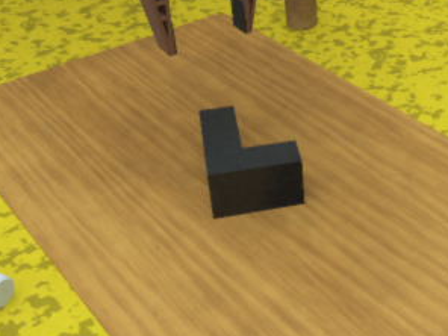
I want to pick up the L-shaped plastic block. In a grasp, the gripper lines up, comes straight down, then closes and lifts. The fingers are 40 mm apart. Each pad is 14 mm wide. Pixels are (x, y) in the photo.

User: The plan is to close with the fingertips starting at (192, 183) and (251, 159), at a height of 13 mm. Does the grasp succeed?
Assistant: Yes
